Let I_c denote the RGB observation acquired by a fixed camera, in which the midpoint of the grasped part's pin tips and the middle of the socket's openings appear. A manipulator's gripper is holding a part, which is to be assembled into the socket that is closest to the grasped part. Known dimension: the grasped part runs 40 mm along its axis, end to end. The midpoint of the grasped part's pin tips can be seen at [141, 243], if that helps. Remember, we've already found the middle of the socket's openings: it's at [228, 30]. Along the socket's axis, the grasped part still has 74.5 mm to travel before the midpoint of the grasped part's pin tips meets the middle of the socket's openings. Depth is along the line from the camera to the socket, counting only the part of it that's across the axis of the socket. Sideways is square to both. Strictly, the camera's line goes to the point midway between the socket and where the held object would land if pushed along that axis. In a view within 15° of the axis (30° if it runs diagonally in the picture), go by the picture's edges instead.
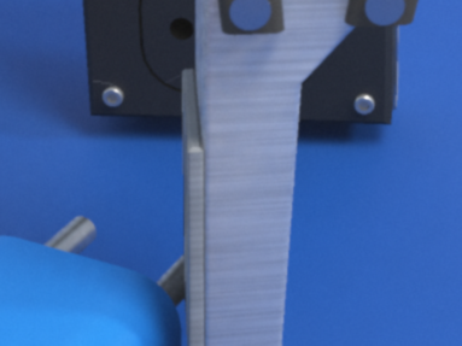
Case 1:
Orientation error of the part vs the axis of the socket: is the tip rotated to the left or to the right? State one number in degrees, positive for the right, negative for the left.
17
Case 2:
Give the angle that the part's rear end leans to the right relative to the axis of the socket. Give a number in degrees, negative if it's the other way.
-17
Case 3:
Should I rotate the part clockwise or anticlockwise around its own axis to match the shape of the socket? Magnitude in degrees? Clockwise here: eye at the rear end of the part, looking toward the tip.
2 degrees anticlockwise
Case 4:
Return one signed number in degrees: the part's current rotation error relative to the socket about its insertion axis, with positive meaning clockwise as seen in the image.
2
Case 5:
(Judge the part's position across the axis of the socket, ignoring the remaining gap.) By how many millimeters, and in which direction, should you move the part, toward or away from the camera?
0.9 mm toward the camera
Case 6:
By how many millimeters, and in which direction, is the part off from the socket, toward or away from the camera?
0.9 mm away from the camera
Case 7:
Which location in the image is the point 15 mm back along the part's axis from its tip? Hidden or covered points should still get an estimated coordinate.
[80, 302]
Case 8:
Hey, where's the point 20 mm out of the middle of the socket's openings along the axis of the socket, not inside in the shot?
[210, 73]
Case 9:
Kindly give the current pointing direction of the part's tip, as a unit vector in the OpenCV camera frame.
[0.34, -0.29, 0.89]
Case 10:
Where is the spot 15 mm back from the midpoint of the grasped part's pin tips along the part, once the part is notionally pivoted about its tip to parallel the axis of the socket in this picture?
[115, 306]
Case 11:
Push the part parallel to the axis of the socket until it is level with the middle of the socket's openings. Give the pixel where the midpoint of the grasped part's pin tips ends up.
[229, 34]
